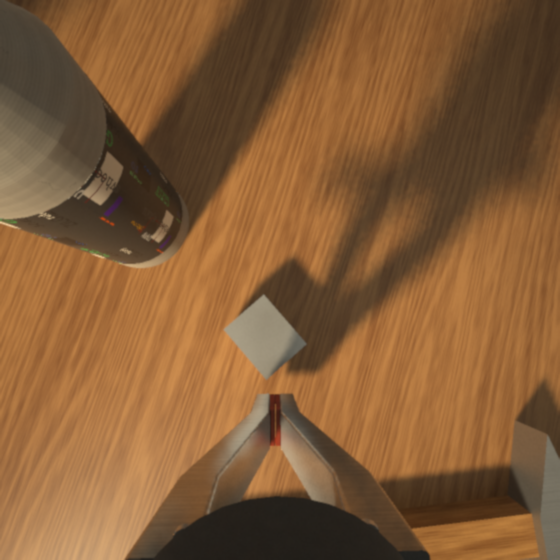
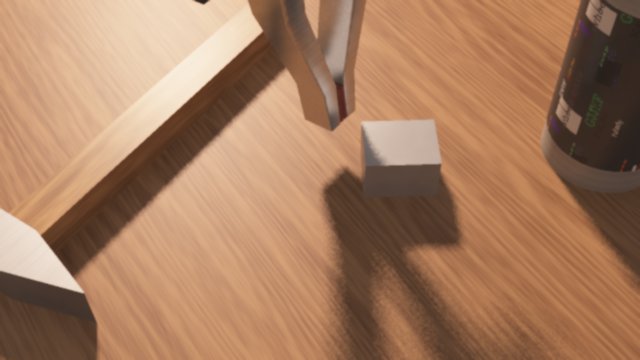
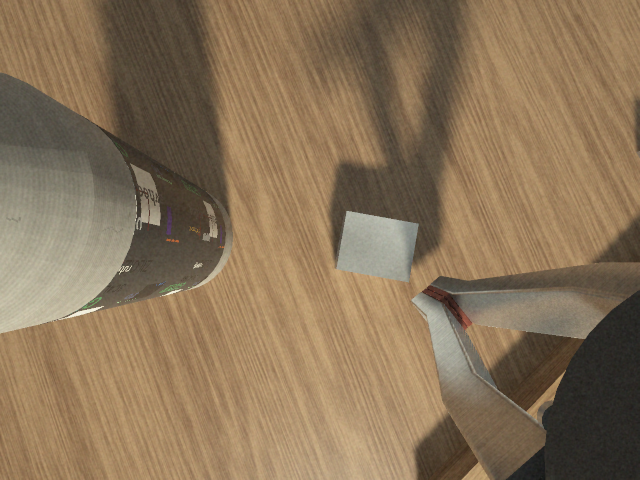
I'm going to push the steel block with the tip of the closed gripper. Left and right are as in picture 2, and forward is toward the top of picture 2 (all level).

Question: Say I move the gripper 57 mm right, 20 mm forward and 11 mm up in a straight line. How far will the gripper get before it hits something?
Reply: All the way
